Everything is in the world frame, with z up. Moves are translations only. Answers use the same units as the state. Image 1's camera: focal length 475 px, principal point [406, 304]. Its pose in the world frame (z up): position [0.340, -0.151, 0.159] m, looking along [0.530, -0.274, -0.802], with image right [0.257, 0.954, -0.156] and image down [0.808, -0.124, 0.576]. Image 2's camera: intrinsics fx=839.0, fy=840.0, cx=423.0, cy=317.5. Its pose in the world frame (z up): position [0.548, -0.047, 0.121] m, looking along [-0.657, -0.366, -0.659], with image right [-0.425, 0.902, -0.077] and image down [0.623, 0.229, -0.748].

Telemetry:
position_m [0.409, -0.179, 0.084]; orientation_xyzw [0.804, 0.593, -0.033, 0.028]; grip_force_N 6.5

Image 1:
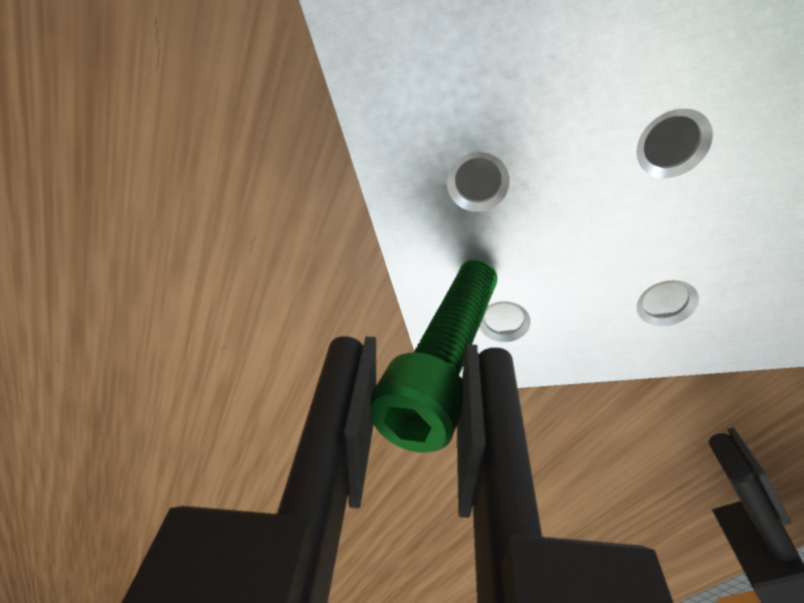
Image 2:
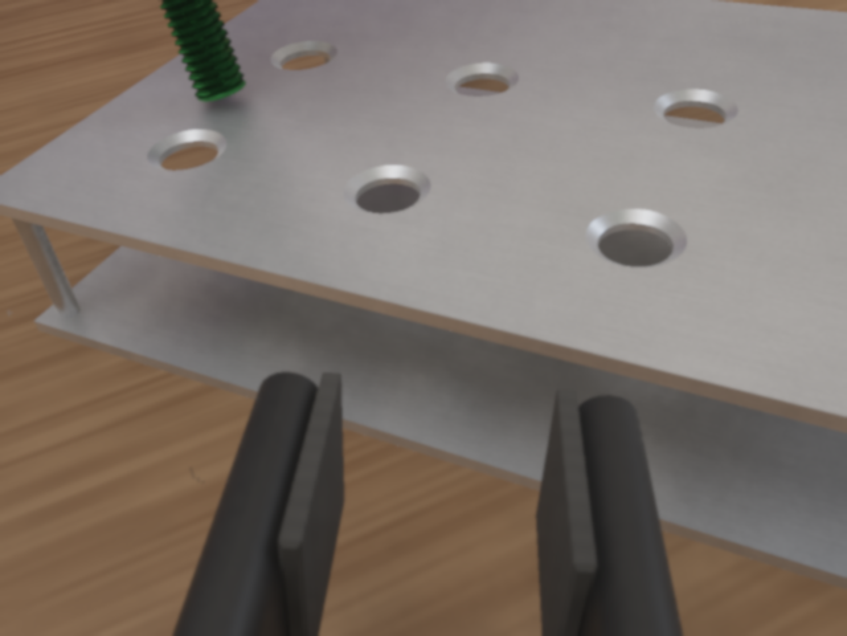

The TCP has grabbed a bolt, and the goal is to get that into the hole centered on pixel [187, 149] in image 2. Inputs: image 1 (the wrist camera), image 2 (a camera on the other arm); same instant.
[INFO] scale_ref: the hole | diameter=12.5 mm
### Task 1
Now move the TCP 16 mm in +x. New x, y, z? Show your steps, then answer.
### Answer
Now at [0.409, -0.179, 0.084]
Move by [0.016, 0.000, 0.000]
x: 0.409 + 0.016 = 0.425
y: -0.179 + 0.000 = -0.179
z: 0.084 + 0.000 = 0.084
So: [0.425, -0.179, 0.084]
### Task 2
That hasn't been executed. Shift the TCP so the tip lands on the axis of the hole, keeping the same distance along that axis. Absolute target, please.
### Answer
[0.429, -0.174, 0.084]
